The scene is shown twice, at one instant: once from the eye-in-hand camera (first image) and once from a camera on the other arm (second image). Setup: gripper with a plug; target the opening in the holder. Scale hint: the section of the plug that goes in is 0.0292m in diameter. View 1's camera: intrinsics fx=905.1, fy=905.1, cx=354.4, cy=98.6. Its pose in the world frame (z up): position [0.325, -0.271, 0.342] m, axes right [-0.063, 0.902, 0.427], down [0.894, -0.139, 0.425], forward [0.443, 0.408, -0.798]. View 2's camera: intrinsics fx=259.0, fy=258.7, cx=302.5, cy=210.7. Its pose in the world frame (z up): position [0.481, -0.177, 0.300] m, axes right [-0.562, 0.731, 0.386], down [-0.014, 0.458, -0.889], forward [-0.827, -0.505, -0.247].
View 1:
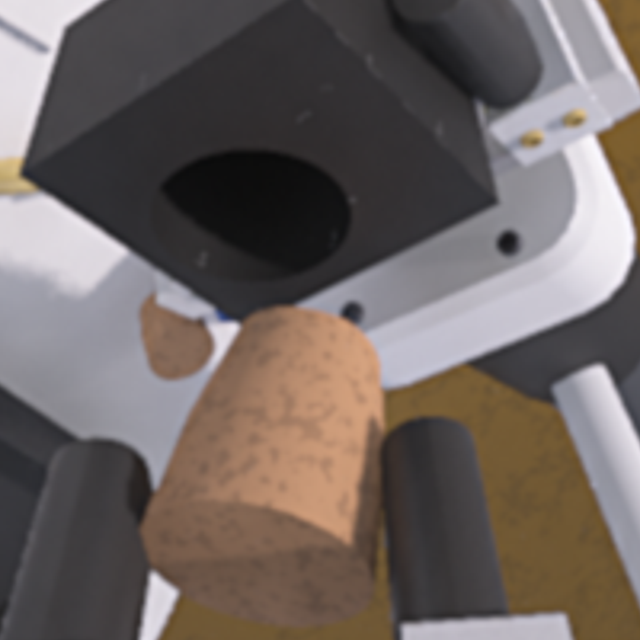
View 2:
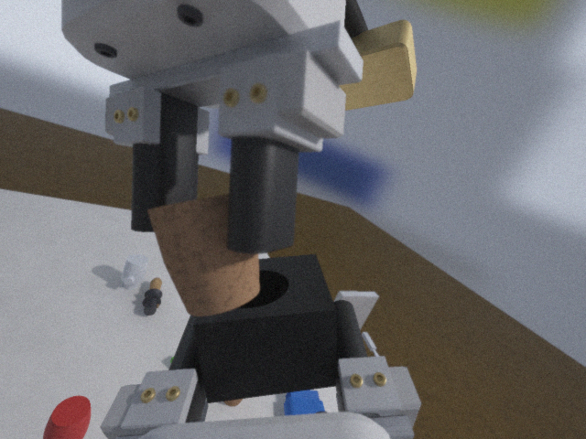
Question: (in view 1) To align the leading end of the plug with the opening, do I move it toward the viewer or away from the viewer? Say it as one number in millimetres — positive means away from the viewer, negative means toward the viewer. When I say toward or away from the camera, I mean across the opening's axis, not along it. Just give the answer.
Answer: -21

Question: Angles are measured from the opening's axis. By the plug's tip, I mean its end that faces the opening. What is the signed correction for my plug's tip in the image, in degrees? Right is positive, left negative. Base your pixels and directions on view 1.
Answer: -13°

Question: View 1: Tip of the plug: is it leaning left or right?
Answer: Right.

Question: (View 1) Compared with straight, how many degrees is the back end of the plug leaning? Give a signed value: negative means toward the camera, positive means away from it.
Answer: -4°
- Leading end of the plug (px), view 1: [306, 357]
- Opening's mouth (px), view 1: [252, 220]
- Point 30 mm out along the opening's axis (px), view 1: [244, 404]
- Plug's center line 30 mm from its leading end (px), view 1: [260, 544]
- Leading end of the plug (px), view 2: [224, 298]
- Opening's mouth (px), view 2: [253, 286]
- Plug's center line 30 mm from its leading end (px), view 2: [204, 209]
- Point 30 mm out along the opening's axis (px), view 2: [246, 219]
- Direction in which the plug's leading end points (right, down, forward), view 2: [0.19, 0.98, 0.08]
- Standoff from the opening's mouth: 10 mm
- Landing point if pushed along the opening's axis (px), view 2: [228, 322]
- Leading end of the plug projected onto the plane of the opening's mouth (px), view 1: [305, 306]
